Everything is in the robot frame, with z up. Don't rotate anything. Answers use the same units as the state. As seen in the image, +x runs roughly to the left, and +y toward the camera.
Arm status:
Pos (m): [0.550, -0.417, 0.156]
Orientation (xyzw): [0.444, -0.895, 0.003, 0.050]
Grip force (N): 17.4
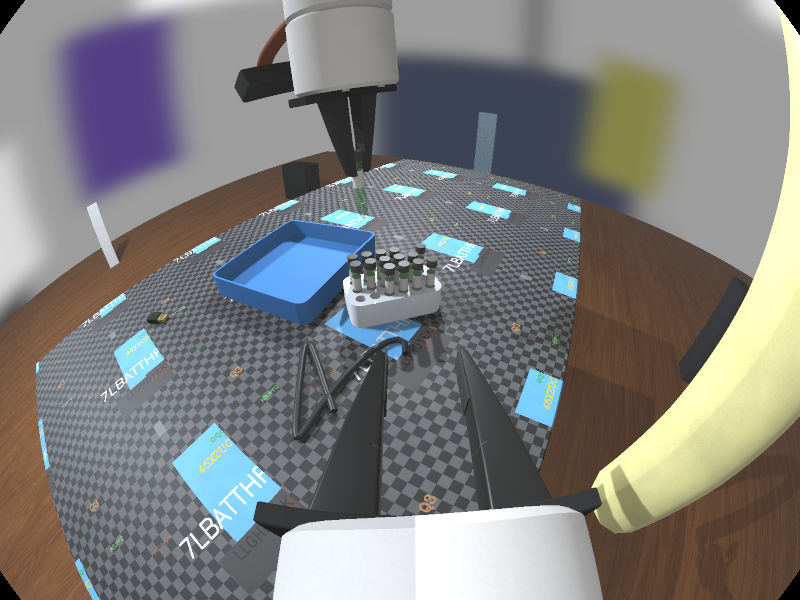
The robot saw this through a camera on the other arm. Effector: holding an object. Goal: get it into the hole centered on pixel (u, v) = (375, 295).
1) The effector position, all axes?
[0.550, -0.417, 0.156]
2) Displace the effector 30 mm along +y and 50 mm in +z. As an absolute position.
[0.550, -0.387, 0.206]
